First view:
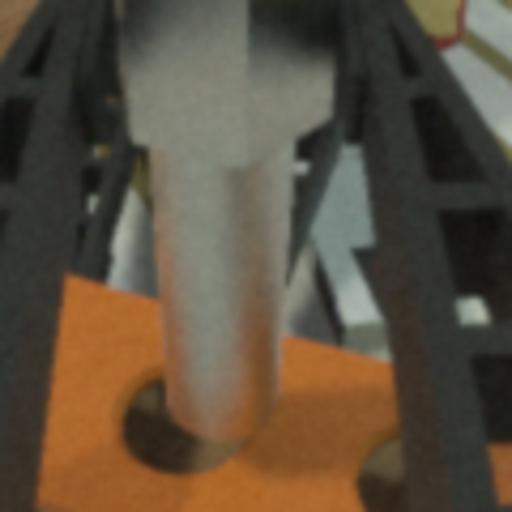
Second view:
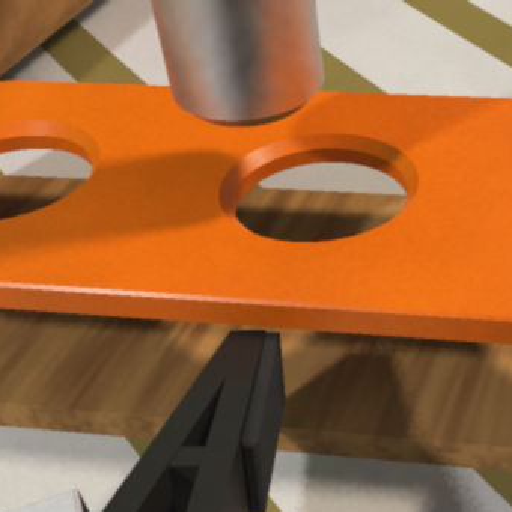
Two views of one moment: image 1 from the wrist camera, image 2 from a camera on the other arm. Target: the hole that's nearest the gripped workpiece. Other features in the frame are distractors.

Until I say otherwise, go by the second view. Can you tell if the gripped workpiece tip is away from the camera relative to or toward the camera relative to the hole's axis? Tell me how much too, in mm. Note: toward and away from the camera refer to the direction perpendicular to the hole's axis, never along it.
away, 3.9 mm
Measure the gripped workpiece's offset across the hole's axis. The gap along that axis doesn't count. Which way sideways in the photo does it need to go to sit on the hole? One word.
right
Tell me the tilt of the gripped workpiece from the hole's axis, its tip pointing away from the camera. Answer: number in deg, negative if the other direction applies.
0.0
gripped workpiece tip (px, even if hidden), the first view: (222, 400)
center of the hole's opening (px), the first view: (183, 417)
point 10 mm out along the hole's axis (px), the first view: (182, 387)
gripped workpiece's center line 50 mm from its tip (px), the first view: (222, 198)
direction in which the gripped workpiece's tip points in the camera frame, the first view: [0.00, 0.82, 0.57]
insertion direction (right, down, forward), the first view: [0.00, 0.82, 0.57]
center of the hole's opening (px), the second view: (318, 184)
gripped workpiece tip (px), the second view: (250, 97)
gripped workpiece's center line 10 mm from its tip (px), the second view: (237, 21)
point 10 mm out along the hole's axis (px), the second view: (310, 116)
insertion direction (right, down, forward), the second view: [0.04, 0.71, 0.70]
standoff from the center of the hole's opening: 11.6 mm
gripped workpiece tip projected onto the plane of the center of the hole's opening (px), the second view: (263, 175)
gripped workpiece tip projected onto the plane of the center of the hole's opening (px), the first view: (222, 435)
